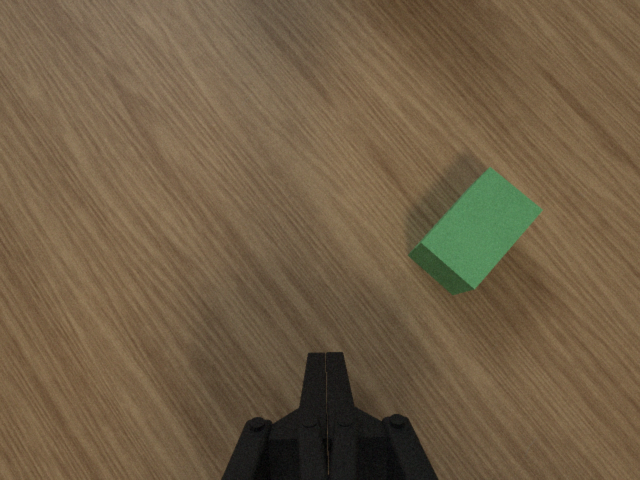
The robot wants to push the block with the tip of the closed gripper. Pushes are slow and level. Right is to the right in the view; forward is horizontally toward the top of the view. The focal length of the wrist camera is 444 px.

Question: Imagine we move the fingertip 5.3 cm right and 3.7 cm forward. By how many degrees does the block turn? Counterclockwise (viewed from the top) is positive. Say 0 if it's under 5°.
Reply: 15

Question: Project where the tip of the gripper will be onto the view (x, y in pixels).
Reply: (457, 281)

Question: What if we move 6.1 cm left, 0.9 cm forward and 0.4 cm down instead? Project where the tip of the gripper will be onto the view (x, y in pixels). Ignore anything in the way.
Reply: (173, 351)
